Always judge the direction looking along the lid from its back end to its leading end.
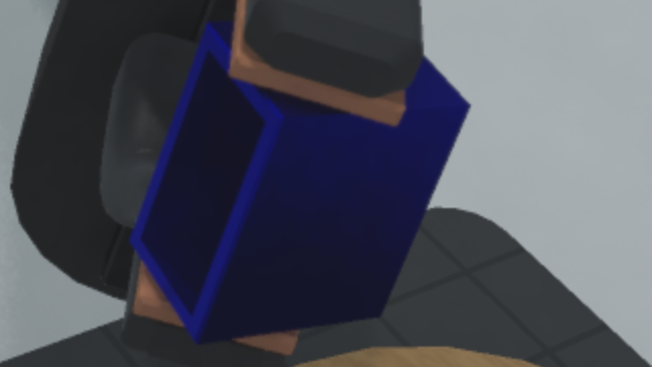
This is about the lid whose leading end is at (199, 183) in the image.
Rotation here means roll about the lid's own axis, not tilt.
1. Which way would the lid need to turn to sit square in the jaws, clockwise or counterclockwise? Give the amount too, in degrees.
Counterclockwise, 4°
